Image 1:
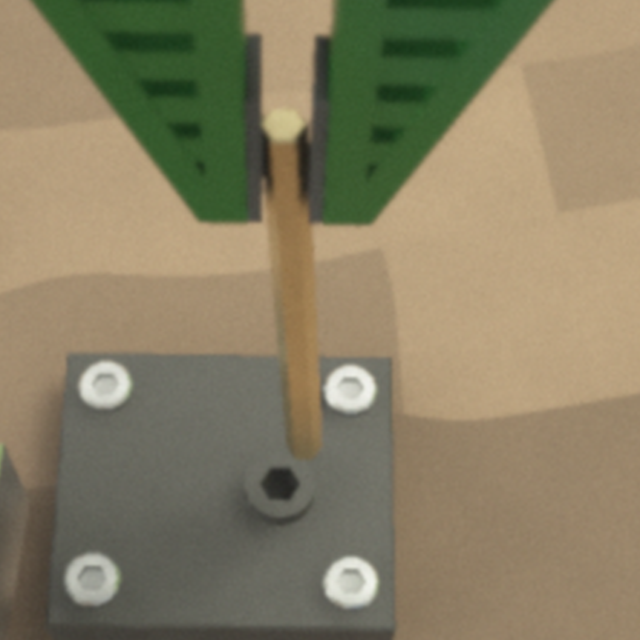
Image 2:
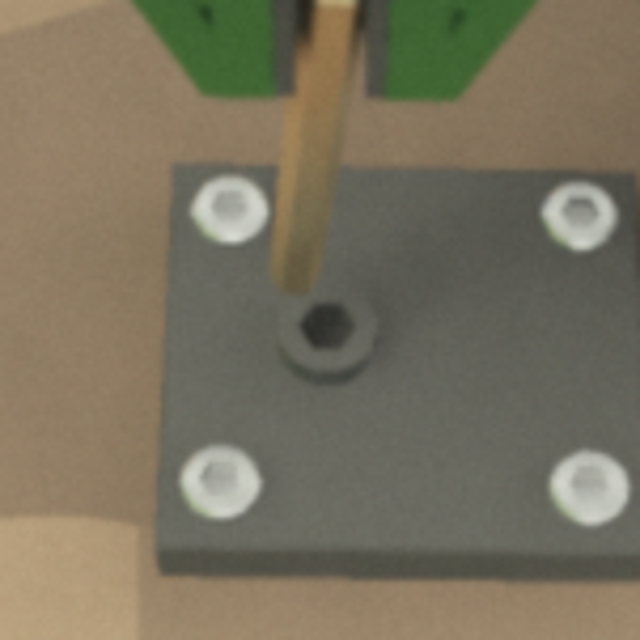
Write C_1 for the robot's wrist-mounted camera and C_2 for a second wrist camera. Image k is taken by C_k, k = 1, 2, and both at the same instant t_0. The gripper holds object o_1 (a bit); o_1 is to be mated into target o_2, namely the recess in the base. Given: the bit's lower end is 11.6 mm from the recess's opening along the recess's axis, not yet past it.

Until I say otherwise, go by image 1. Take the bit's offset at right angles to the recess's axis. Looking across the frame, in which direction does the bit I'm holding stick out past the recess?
To the right.
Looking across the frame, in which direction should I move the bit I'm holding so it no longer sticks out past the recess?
To the left.
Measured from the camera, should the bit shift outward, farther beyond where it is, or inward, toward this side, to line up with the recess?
Inward
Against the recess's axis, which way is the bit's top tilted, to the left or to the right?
Left
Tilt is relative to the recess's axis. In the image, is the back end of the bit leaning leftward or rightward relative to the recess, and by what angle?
Leftward, 3°
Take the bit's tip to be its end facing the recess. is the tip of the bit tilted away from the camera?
no
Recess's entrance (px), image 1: (280,483)
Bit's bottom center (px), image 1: (304,446)
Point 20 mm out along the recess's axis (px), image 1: (281,424)
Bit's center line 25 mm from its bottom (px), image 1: (296,331)
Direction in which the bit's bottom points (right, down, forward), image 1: [0.02, 0.52, 0.86]
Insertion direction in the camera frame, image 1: [-0.03, 0.40, 0.92]
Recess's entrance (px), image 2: (327,325)
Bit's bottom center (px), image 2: (294,274)
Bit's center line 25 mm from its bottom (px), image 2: (309,169)
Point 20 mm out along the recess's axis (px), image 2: (329,223)
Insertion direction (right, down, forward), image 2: [-0.03, 0.40, 0.92]
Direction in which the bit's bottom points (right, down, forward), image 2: [-0.08, 0.28, 0.96]
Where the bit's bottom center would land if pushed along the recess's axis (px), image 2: (295,331)
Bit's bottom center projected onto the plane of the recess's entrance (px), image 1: (302,480)
